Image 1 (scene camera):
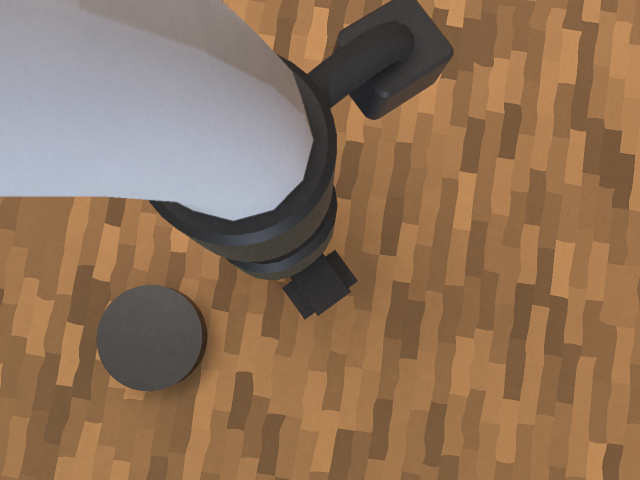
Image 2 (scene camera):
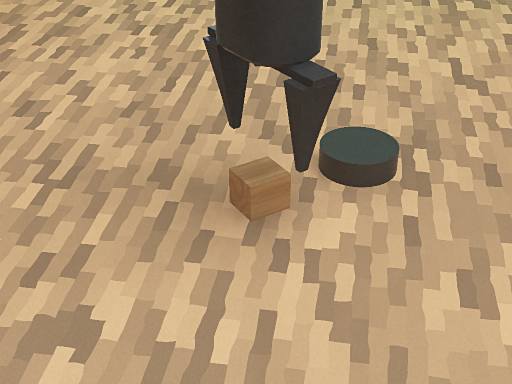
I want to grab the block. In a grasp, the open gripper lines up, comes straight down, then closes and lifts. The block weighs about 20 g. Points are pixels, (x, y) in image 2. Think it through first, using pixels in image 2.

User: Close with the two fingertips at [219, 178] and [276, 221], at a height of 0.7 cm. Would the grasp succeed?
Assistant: Way in: clear.
The fingers overlap it by 2.3 cm from their tips.
Width at the pads: 3.2 cm
Once gripped, the pads press on it head-on.
Weight: about 20 g
Center of mass: [259, 188], 1.0 cm horizontally from the middle of where it's gripped
The pads can hold that.
Answer: Yes.
